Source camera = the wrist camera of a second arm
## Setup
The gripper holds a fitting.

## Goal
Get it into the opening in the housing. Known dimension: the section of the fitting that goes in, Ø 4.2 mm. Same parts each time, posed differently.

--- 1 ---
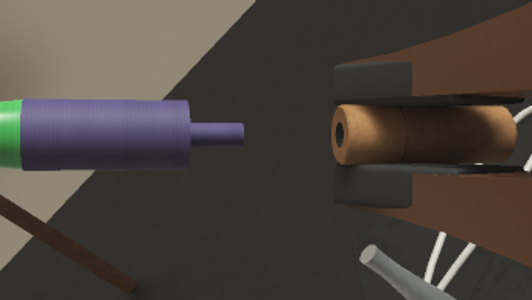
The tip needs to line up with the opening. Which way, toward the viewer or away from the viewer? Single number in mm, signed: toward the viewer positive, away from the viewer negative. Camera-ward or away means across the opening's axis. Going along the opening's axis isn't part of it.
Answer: 0.0

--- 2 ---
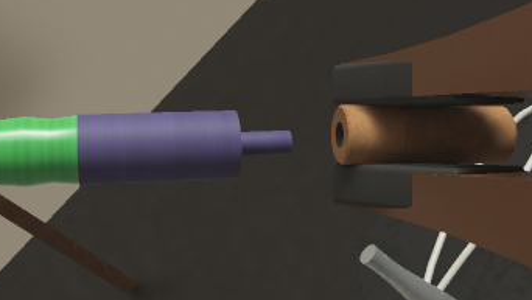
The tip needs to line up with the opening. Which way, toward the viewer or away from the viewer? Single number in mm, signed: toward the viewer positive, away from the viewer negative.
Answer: 0.0

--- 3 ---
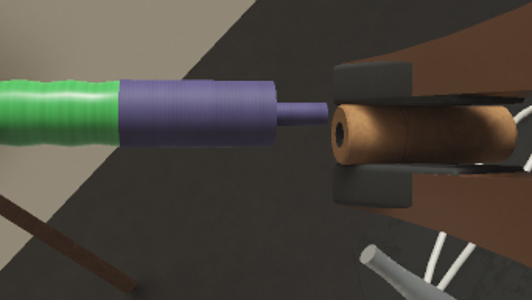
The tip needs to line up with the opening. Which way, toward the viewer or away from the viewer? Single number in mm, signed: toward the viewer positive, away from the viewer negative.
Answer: 0.2

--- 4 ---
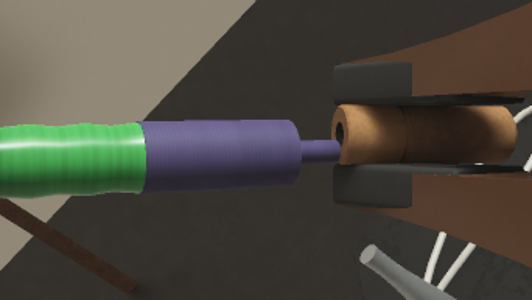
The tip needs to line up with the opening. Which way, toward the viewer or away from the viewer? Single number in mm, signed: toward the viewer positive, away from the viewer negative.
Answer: 0.7
